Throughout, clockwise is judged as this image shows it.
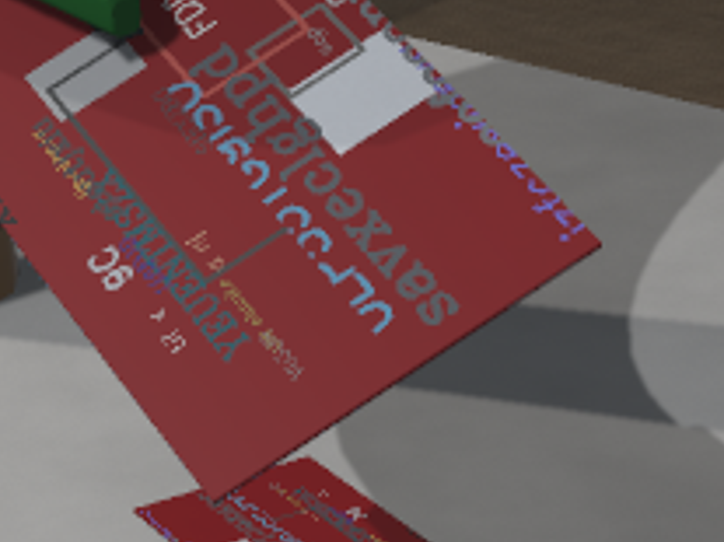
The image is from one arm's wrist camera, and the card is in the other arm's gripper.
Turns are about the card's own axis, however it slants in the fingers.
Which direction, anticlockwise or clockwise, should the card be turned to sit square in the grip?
Clockwise
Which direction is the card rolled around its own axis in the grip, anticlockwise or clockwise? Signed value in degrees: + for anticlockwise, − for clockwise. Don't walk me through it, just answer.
18
